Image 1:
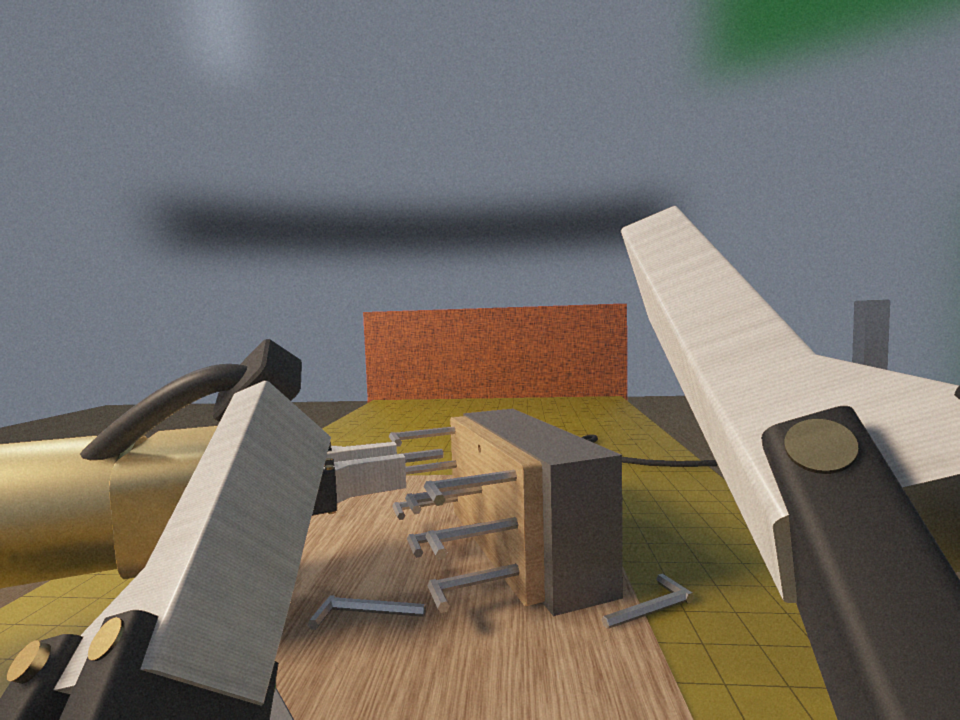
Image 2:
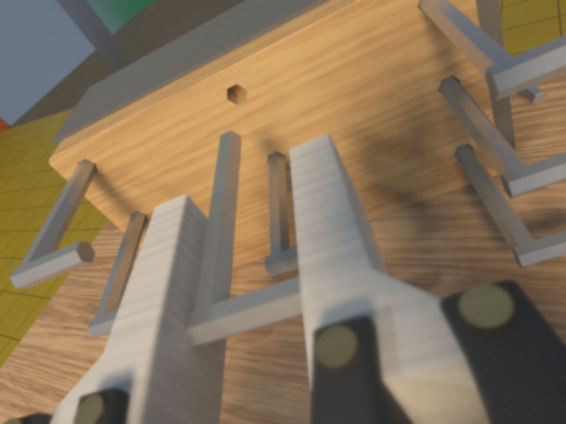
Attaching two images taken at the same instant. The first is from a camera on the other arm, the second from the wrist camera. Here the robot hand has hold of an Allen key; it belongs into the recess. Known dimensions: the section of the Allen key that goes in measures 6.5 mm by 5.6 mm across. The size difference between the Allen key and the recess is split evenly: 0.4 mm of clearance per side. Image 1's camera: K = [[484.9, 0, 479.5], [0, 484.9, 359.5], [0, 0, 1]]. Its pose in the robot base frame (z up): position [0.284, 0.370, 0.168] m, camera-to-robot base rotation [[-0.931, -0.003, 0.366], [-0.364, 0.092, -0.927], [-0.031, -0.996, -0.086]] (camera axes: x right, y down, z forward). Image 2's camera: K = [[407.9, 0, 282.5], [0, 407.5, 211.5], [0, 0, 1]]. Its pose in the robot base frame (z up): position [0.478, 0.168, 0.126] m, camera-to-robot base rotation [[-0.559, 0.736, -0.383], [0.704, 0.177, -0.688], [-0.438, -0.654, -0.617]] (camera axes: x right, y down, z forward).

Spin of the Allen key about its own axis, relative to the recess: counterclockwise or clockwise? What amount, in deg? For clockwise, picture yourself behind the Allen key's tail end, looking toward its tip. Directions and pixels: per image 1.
0°
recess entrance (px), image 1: [479, 448]
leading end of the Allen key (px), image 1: [442, 453]
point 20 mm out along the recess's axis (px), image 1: [451, 452]
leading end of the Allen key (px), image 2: [231, 139]
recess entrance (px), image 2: [236, 94]
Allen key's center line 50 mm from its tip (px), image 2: [214, 287]
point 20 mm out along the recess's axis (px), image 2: [233, 126]
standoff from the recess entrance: 26.5 mm
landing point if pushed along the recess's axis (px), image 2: [236, 95]
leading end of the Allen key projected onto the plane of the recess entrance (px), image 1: [479, 448]
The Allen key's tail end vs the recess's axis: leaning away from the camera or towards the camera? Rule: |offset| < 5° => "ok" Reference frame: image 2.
ok
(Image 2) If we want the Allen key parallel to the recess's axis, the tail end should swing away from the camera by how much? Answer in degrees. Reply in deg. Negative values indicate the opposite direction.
0
